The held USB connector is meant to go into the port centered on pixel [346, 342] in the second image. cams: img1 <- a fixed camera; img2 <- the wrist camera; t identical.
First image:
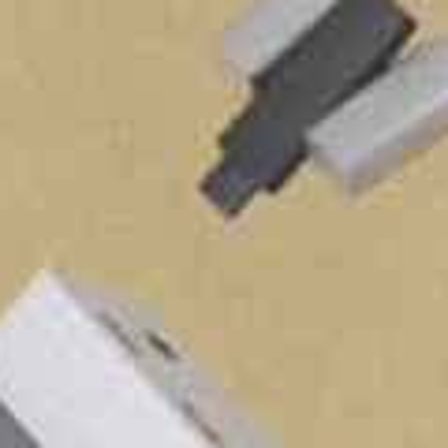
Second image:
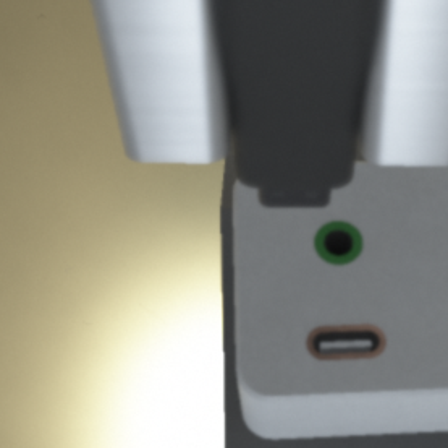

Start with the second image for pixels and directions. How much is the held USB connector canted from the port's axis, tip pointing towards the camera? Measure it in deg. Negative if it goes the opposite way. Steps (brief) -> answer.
If it were straight, the held USB connector would be seen about 29° from end-on
It's seen about 29° from end-on
Its tail end leans 29 - 29 = 0°
Final answer: 0
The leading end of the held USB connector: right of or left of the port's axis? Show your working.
Tip at [294, 199], port at [346, 342]
Gap along the axis ≈ 22.6 mm
Pushed straight in, it lands at [293, 280]
Its miss has a component of 57.4 px left
Scale that way ≈ 7.47 px/mm
Offset = 57.4 / 7.47 = 7.7 mm
Final answer: Left
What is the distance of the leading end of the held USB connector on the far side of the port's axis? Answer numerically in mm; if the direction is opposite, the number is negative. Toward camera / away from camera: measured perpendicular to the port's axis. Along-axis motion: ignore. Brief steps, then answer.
The second image: tip at [294, 199], port at [346, 342]
The first image: tip at [213, 203], port at [119, 333]
Let g be the gap along the axis, d the offset away from the second image's camera, and s the offset to the right in the second image
s ≈ -7.7 mm
In the second image it looks 15.1 mm out along the axis: 0.35 g + 0.93 d + 0.08 s = 15.1
In the first image it looks 24.4 mm out along the axis: 0.98 g + 0.18 d - 0.11 s = 24.4
Solving: g = 22.5 mm, d = 8.4 mm
Final answer: 8.4
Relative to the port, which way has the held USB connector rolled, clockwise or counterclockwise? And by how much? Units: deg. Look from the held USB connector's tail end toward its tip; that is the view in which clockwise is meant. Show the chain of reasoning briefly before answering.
Across its tip, its midline runs from [258, 198] to [330, 199]
Matched to the port, that would run from [258, 200] to [330, 197]
So it's rolled about 3° clockwise
Final answer: Clockwise, 3 deg
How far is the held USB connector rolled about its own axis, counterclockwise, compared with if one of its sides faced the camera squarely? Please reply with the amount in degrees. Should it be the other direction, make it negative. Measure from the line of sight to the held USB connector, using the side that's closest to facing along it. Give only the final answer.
0
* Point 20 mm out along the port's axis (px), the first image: [205, 234]
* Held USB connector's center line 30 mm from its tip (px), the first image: [341, 57]
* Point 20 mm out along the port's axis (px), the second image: [355, 279]
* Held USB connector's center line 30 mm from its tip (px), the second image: [296, 30]
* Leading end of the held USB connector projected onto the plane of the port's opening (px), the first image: [118, 312]
